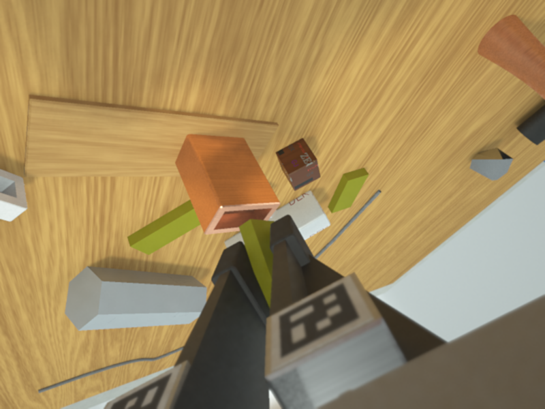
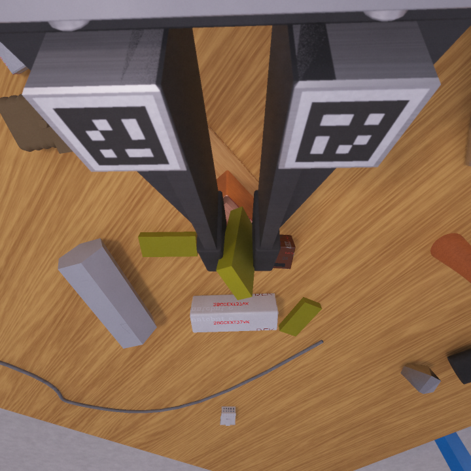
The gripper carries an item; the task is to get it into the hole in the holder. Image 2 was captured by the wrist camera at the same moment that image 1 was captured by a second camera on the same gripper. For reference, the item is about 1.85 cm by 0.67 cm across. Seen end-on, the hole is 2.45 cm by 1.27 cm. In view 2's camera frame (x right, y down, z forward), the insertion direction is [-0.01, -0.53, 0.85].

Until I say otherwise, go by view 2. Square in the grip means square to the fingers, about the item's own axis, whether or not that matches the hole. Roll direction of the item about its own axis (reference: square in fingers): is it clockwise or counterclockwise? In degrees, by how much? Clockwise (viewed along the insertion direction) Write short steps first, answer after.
Across its tip, its midline runs from [238, 224] to [250, 220]
Square in the fingers, that would run from [237, 222] to [250, 222]
So it's rolled about 25° counterclockwise
Answer: counterclockwise, 25°
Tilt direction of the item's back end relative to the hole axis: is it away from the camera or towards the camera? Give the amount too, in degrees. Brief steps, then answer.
Tip at [244, 222]
30 mm back along its center line: [238, 262]
If it were straight, that would be at [247, 257]
The difference has a component of 5.6 px away from the camera
At about 1.88 px/mm, that's 5.6 / 1.88 = 3.0 mm
Its back end leans asin(3.0 / 30) = 6° that way, so its tip points towards the camera
Answer: away, 6°
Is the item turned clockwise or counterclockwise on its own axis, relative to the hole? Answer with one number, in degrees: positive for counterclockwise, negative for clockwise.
-15
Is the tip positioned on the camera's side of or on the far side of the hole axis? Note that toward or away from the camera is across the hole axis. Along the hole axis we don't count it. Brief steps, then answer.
View 2: tip at [244, 222], hole at [232, 224]
View 1: tip at [259, 224], hole at [243, 218]
Let g be the gap along the axis, d the offset away from view 2's camera, and s the offset to the right in view 2
s ≈ 6.3 mm
In view 2 it looks -0.9 mm out along the axis: 0.49 g + 0.87 d - 0.04 s = -0.9
In view 1 it looks 4.8 mm out along the axis: 0.88 g + 0.46 d - 0.09 s = 4.8
Solving: g = 9.2 mm, d = -5.9 mm
Answer: camera's side
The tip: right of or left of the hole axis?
right
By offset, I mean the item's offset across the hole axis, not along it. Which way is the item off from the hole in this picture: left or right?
right
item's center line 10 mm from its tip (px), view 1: [268, 246]
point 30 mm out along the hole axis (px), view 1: [273, 279]
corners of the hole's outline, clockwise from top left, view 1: [224, 211], [272, 208], [259, 225], [213, 230]
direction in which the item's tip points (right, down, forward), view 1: [-0.34, -0.87, 0.36]
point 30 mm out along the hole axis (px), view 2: [233, 256]
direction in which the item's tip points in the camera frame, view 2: [0.12, -0.61, 0.78]
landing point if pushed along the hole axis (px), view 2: [243, 214]
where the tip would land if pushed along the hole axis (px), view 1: [250, 206]
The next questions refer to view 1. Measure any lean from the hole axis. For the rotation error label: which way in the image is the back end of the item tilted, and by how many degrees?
Left, 6°
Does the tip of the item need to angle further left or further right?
Further left
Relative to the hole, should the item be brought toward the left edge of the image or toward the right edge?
It should be brought toward the left edge.
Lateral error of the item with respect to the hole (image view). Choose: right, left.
Right
